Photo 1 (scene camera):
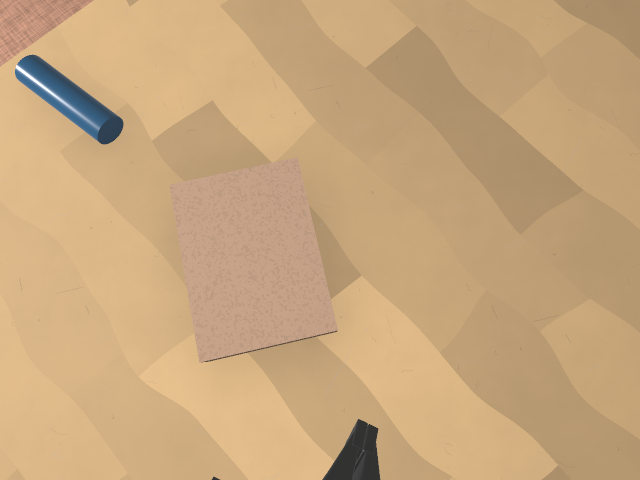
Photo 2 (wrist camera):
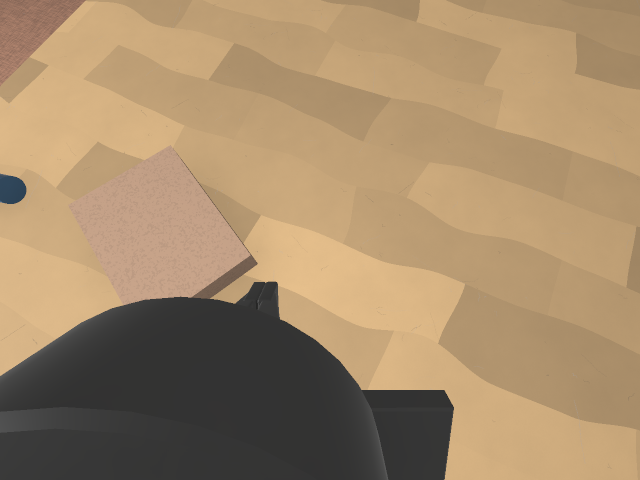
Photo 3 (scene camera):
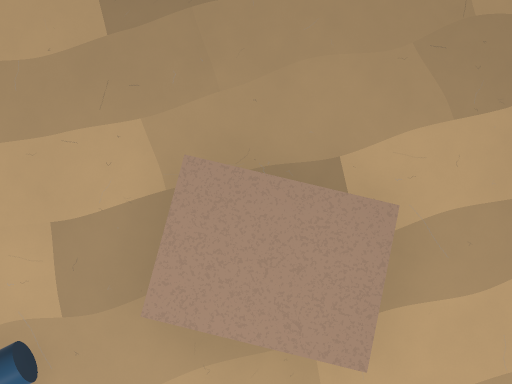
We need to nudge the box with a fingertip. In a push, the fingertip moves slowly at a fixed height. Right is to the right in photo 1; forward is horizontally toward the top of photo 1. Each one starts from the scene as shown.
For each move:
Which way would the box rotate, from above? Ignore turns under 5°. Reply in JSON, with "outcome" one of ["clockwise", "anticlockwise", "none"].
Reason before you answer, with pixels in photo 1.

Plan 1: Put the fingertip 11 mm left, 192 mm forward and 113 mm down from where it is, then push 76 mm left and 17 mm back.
Center of mass: (253, 258)
Path: (332, 162) to (238, 183)
Looking along the push, its line passes 65 mm right of the center of mass.
Pushing on the right turns it counterclockwise.
Answer: {"outcome": "anticlockwise"}

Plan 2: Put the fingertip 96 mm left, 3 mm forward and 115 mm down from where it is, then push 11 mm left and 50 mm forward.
Center of mass: (253, 258)
Path: (219, 405) to (207, 336)
Looking along the push, its line passes 47 mm left of the center of mass.
Pushing on the left turns it clockwise.
Answer: {"outcome": "clockwise"}
